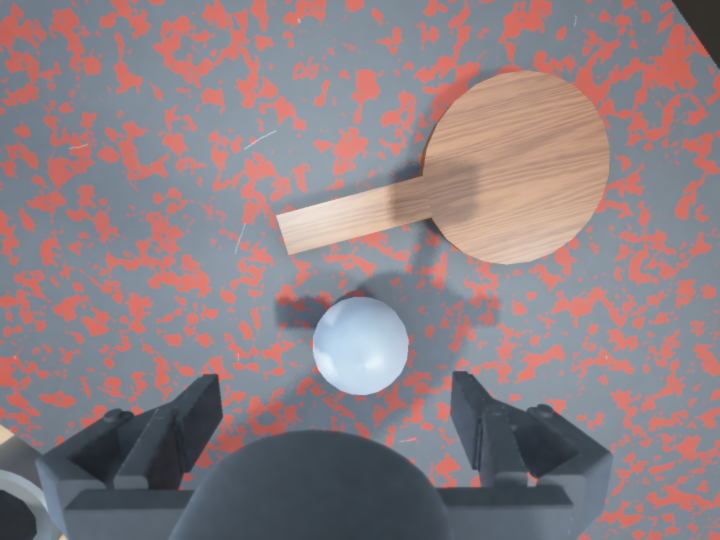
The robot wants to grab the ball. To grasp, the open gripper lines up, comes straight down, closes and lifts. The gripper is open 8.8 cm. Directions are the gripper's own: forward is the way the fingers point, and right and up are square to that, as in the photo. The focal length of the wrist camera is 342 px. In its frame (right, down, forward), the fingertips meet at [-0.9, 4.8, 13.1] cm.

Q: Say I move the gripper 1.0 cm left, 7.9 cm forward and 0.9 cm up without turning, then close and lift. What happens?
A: A finger catches its edge, and pushes it aside.

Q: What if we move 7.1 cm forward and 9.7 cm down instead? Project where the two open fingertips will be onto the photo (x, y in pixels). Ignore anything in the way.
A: [279, 465] and [415, 463]

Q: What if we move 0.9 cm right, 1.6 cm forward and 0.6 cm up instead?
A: [255, 362] and [462, 360]

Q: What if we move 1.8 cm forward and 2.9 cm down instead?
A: [243, 429] and [437, 427]

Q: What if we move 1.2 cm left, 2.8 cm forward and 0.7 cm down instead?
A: [221, 374] and [409, 372]
